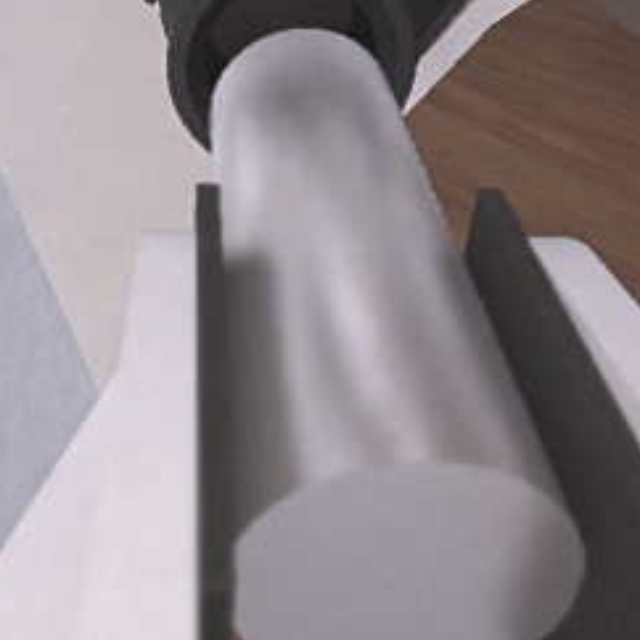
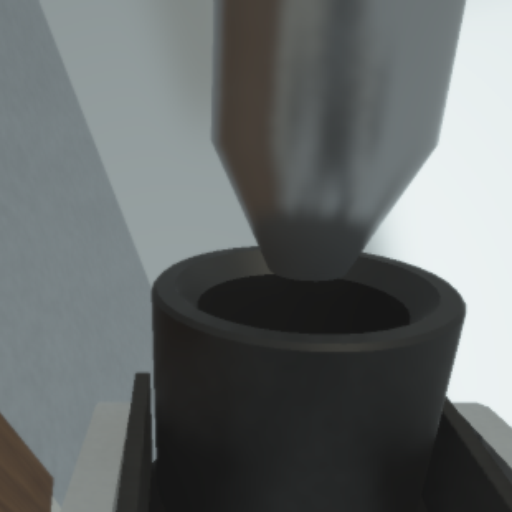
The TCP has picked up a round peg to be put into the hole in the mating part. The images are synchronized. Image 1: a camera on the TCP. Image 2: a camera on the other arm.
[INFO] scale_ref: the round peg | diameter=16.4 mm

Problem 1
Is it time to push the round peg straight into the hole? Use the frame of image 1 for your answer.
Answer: Yes. It's lined up and straight, so slide it straight in.
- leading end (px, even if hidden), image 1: (291, 73)
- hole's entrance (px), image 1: (291, 69)
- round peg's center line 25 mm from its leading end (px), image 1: (318, 199)
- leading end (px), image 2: (307, 269)
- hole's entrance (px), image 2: (303, 283)
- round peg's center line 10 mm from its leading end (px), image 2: (321, 136)
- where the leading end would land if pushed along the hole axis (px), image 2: (305, 284)
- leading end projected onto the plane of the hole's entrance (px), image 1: (290, 68)
